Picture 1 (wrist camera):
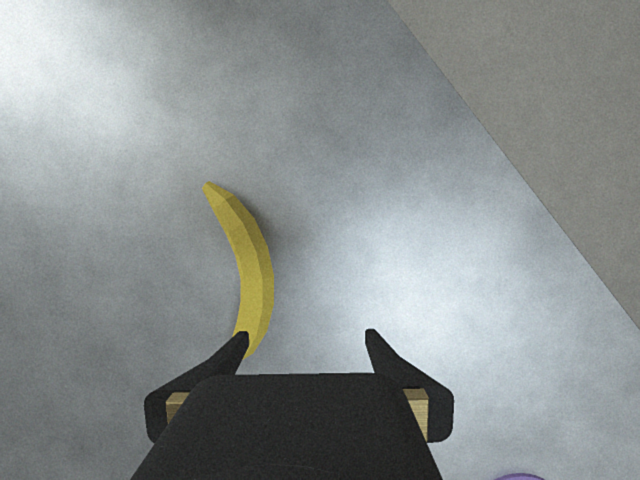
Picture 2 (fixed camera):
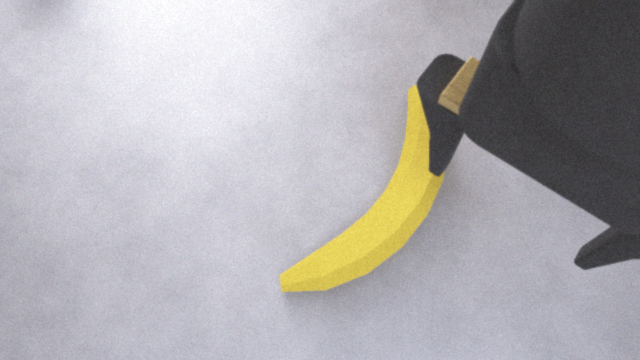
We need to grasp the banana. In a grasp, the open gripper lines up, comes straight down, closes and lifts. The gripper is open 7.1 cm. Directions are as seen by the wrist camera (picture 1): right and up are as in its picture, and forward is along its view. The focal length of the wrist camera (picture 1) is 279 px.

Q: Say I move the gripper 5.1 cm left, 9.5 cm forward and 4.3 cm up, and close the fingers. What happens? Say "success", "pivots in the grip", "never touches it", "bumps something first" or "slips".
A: success

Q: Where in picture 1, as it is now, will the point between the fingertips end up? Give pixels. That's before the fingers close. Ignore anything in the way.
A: (257, 257)

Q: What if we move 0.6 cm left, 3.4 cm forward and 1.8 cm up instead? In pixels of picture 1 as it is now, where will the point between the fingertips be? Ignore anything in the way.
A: (300, 296)

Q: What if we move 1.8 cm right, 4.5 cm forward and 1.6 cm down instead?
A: (333, 337)
